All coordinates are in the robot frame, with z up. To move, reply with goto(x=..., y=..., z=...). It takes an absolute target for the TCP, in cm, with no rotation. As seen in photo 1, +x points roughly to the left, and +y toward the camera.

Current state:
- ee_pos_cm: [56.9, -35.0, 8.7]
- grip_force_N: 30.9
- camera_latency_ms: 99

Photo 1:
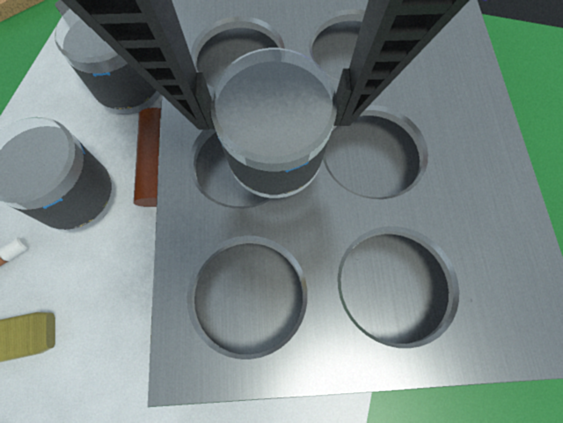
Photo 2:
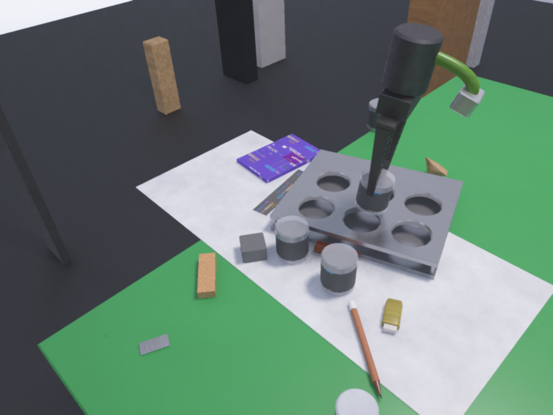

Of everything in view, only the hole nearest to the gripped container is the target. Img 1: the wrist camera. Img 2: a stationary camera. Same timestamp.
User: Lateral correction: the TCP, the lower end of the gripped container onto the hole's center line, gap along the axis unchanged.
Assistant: goto(x=58.7, y=-35.4, z=8.7)
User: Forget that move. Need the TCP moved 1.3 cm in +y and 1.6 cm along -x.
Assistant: goto(x=55.3, y=-33.7, z=8.7)
